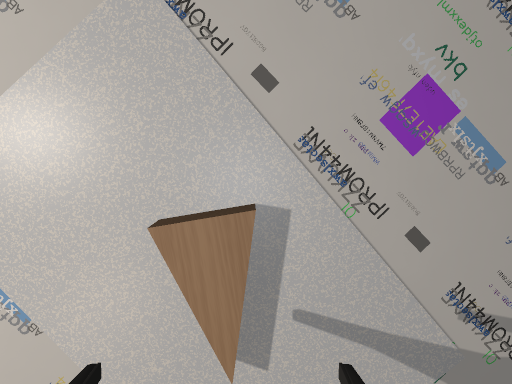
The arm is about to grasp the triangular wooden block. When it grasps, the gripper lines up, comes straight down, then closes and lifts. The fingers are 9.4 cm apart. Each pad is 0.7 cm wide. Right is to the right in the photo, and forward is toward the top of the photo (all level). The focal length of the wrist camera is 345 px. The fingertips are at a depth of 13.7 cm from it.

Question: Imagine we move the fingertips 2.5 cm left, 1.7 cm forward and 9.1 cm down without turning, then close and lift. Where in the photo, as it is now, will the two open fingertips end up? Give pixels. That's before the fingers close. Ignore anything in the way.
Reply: [120, 259] and [265, 260]

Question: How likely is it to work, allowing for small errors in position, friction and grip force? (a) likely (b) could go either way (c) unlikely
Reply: a
